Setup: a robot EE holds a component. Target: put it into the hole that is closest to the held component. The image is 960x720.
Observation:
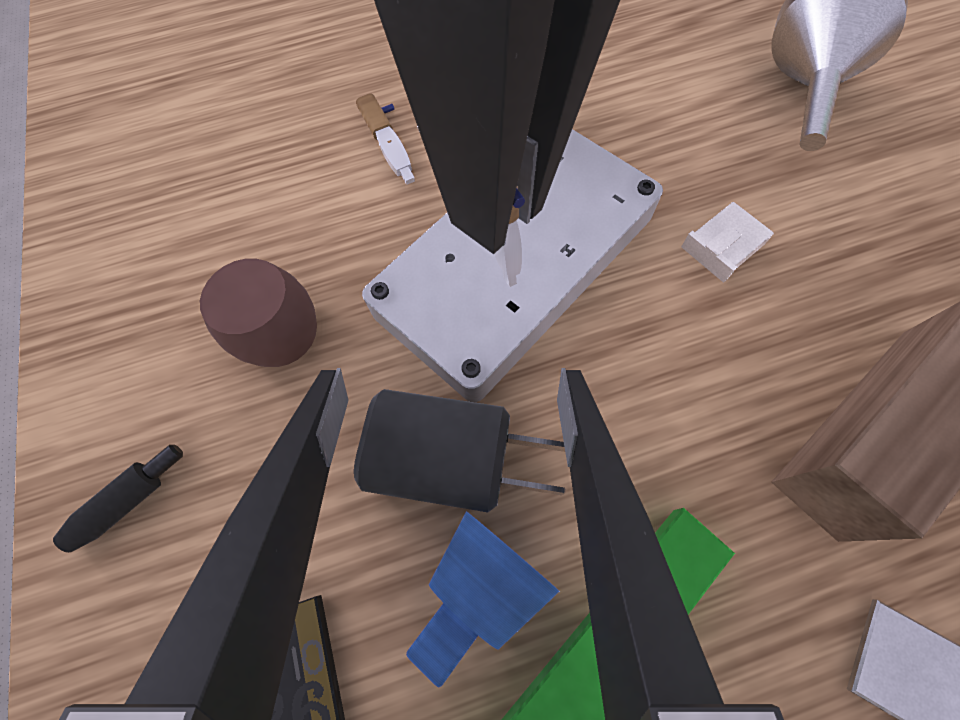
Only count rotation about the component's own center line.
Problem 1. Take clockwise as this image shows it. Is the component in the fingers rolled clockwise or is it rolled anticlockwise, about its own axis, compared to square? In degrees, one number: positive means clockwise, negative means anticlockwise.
21.3

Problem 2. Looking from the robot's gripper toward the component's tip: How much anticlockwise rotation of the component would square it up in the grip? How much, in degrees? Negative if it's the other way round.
21.3

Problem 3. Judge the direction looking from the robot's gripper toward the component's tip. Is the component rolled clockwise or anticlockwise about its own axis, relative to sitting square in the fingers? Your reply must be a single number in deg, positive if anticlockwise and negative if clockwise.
-21.3

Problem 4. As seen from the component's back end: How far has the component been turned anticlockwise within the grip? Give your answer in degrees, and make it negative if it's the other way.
-21.3
